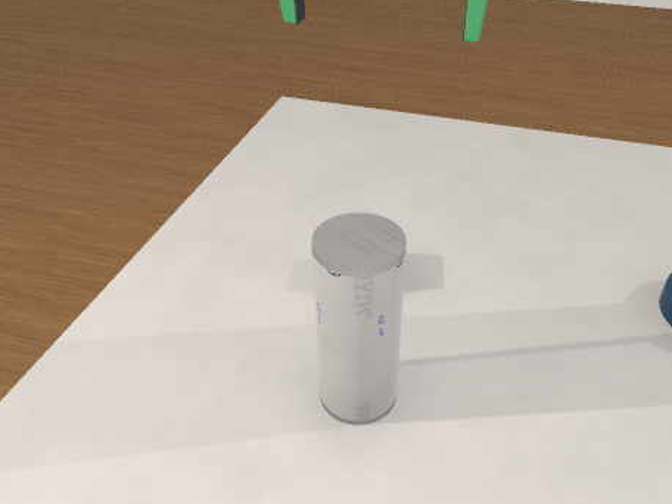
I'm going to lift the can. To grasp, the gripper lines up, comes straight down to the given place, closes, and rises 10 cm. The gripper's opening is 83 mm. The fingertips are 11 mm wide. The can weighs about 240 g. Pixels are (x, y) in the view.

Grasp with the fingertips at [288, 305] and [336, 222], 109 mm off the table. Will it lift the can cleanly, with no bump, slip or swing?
No
